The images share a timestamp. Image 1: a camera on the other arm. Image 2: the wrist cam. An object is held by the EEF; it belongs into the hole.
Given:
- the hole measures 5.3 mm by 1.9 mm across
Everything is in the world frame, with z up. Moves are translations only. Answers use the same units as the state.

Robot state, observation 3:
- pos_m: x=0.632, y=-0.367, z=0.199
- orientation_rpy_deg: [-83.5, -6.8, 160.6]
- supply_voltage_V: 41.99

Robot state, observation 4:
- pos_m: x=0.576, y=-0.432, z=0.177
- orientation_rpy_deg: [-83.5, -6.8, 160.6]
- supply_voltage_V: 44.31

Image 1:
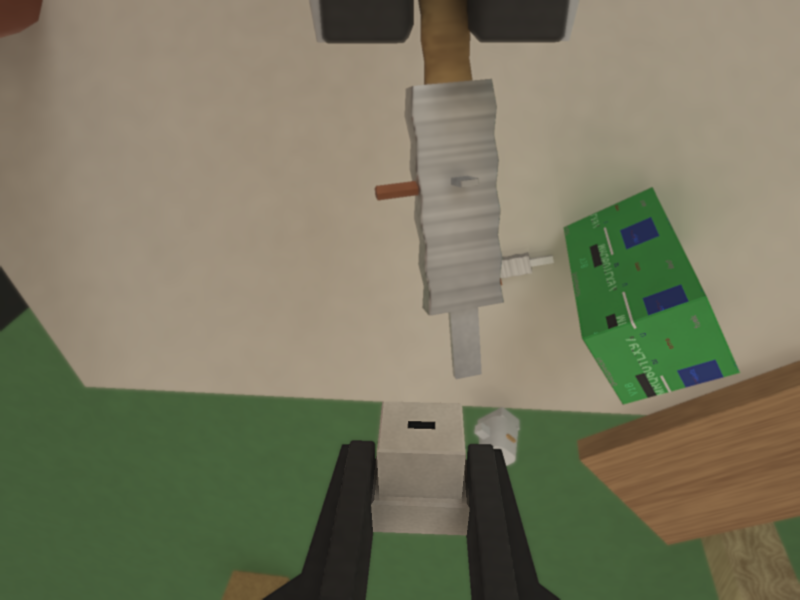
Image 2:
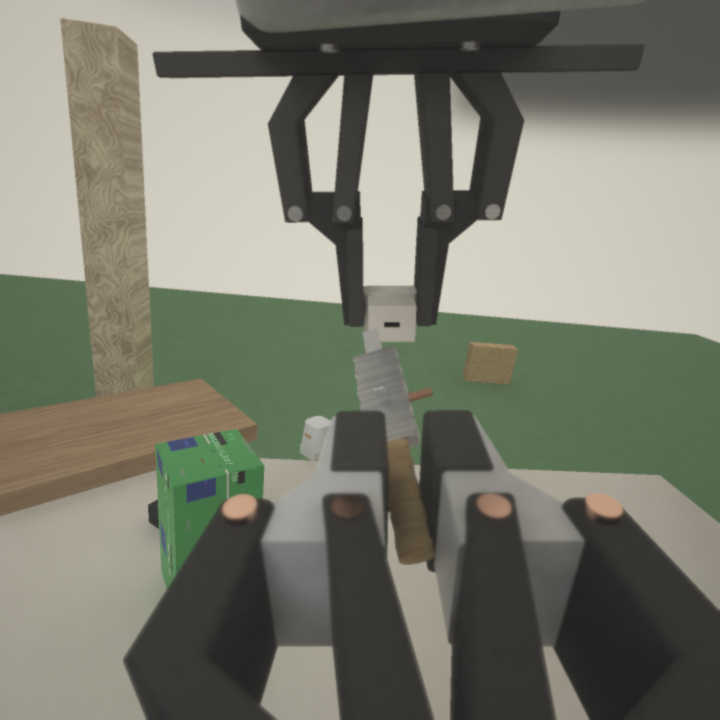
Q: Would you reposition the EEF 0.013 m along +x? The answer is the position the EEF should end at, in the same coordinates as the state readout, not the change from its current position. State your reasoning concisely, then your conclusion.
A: Now at x=0.576, y=-0.432, z=0.177
Move by x=0.013, y=0.000, z=0.000
x: 0.576 + 0.013 = 0.589
y: -0.432 + 0.000 = -0.432
z: 0.177 + 0.000 = 0.177
Answer: x=0.589, y=-0.432, z=0.177
